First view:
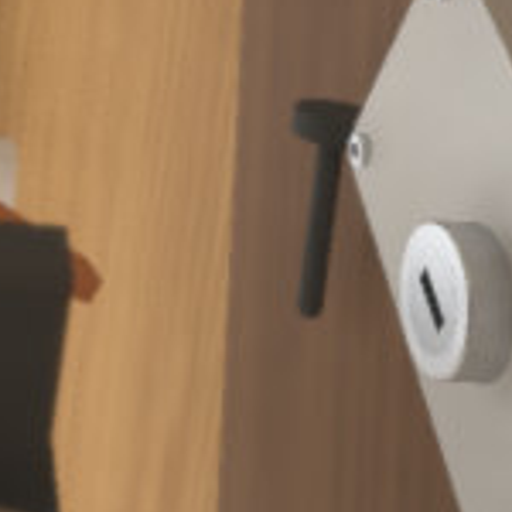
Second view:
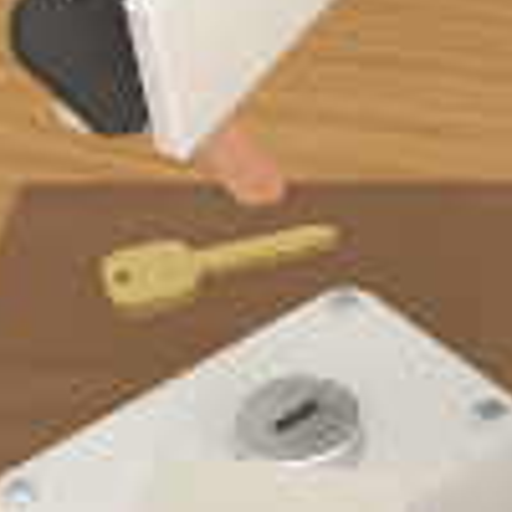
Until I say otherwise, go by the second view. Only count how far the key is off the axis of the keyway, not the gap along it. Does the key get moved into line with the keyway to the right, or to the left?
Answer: left

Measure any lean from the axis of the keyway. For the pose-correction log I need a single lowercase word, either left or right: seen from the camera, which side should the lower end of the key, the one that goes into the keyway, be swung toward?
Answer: left

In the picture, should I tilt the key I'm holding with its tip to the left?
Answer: Yes

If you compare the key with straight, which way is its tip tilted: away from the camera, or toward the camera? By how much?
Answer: Away from the camera, 7 degrees

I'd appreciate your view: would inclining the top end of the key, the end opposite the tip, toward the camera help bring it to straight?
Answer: No

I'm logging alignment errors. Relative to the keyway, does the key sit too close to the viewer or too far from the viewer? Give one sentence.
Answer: It sits too close to the viewer.

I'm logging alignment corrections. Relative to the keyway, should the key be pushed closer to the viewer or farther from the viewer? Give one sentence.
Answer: It should be pushed farther from the viewer.

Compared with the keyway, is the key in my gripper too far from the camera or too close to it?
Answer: It's too close to the camera.

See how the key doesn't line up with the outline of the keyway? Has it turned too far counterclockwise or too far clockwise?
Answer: counterclockwise

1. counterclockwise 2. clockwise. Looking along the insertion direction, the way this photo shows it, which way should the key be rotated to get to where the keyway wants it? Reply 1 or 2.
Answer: 2
